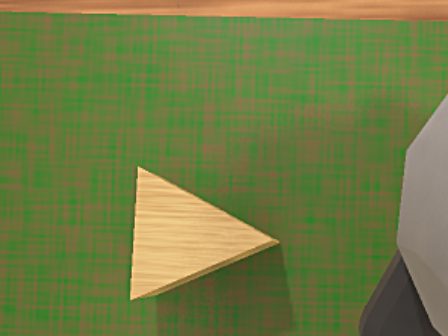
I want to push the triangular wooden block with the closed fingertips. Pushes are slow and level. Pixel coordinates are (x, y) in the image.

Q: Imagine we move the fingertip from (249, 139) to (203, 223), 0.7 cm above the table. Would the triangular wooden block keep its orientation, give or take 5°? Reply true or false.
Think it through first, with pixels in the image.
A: In the image, it goes mostly down.
The center of mass is at (190, 237). Projected to the push's height, it's at (197, 238).
The push's line passes through the center of mass.
Pushing down, through the center of mass, slides it with almost no turn.
Answer: true
